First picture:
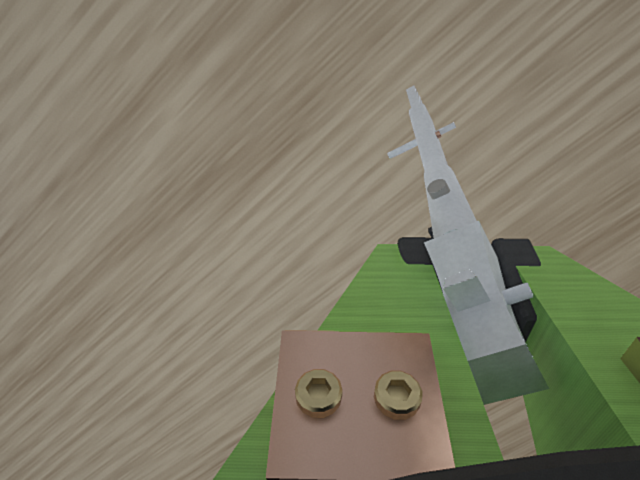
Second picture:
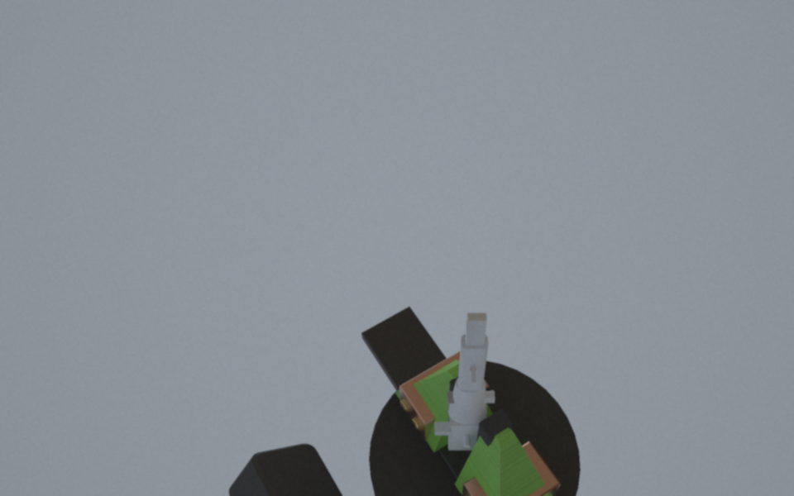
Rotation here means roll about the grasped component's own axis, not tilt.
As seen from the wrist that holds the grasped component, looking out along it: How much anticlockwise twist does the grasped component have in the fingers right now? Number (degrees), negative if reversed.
32

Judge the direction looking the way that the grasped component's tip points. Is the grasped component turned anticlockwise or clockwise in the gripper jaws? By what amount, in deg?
anticlockwise, 32°

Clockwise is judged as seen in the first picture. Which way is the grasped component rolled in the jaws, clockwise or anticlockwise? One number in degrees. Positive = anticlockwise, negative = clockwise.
32
